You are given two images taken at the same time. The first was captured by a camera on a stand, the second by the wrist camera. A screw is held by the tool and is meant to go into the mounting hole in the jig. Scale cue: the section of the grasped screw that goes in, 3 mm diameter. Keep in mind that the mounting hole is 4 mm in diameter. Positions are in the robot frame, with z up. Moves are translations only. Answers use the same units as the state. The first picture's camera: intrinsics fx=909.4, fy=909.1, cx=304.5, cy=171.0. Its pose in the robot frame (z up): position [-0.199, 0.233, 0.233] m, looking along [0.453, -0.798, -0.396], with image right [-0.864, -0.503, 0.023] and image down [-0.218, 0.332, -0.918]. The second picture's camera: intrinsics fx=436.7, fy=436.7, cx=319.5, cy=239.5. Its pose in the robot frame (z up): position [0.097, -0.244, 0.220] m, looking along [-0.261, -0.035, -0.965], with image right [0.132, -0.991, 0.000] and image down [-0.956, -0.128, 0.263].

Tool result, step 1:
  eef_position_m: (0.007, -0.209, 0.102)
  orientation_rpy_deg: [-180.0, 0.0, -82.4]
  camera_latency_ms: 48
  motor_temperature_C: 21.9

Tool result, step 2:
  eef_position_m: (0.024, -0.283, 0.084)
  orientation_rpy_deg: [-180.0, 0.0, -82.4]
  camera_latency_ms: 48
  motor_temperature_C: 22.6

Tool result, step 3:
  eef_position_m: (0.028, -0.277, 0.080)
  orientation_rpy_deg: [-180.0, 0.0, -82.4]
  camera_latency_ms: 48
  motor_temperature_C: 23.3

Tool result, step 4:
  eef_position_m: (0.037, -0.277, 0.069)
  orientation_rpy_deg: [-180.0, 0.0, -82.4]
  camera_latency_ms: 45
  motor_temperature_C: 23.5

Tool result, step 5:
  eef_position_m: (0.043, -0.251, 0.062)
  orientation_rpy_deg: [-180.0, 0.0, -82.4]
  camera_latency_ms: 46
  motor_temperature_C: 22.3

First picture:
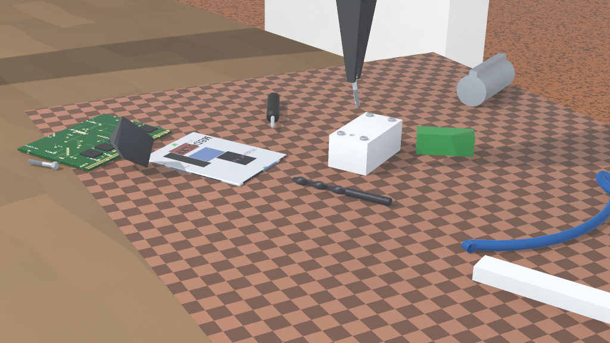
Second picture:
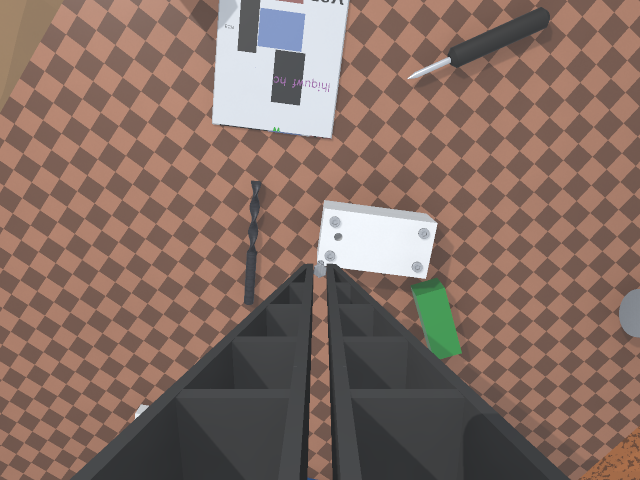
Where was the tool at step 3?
(0.028, -0.277, 0.080)

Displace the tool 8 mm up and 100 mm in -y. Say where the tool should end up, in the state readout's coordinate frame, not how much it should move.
(0.043, -0.351, 0.070)
